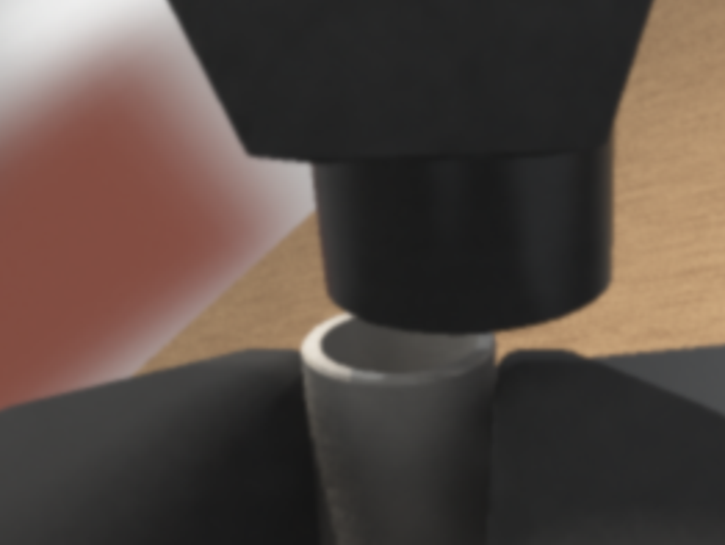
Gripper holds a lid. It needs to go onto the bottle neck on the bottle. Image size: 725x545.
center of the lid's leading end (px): (469, 277)
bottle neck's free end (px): (399, 339)
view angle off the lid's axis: 68.7 deg
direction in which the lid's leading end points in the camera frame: [0.03, 0.90, 0.44]
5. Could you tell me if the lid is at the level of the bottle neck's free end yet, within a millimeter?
no
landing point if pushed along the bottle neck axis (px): (471, 351)
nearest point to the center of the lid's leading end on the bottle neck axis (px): (395, 267)
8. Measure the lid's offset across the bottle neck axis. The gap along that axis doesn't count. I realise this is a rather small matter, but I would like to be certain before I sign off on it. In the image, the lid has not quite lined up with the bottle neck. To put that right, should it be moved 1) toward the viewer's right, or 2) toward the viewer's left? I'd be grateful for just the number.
2
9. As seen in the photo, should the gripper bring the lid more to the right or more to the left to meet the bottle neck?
It should bring it more to the left.
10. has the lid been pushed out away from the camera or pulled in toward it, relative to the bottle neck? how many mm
pulled in toward the camera, 2.6 mm
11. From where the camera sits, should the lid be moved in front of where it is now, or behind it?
behind
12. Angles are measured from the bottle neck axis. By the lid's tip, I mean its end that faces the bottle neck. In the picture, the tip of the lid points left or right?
right
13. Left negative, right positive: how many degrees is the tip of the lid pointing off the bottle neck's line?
1.8°
